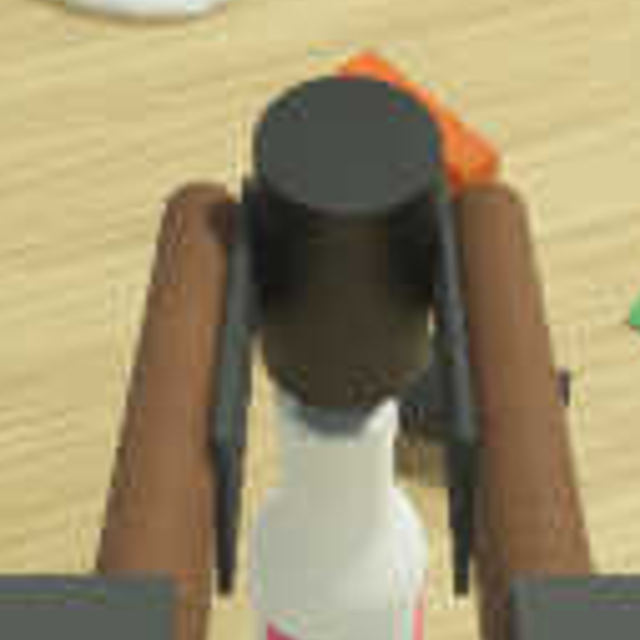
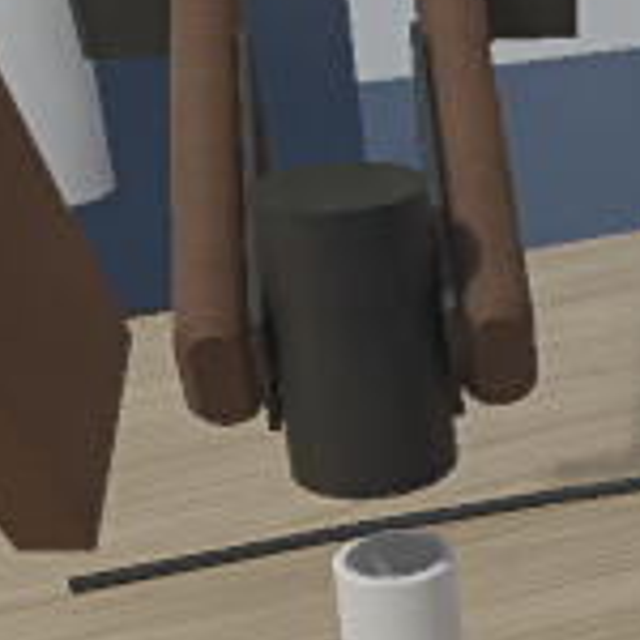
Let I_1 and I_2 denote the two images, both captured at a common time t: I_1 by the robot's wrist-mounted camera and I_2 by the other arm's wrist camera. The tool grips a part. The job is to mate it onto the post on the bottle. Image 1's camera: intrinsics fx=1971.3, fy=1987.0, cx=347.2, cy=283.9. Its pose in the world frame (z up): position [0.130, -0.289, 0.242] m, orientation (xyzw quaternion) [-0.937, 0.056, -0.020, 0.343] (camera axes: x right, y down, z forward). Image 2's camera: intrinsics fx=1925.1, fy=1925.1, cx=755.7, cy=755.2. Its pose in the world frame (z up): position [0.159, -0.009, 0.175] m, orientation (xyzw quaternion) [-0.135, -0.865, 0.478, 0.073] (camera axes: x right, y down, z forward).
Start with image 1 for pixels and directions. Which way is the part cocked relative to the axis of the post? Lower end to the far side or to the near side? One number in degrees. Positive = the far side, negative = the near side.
0
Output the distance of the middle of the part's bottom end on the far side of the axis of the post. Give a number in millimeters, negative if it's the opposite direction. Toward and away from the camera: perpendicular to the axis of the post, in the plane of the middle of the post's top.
-1
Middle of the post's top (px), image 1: [334, 392]
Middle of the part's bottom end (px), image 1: [342, 345]
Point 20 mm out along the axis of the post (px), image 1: [333, 251]
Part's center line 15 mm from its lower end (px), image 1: [345, 234]
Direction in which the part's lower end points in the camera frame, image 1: [-0.02, 0.65, 0.76]
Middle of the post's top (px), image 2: [394, 555]
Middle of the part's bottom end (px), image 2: [375, 466]
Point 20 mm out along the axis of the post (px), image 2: [370, 354]
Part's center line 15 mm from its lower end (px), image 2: [354, 310]
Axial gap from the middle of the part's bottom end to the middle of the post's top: 9 mm
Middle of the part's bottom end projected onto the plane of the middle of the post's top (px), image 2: [385, 550]
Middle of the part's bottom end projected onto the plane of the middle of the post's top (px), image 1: [342, 403]
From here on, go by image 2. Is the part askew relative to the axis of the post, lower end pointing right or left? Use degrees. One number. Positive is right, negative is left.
1
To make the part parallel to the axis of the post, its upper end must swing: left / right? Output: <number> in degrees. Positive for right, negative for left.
1
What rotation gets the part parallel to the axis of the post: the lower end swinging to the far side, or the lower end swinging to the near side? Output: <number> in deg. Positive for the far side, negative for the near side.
0
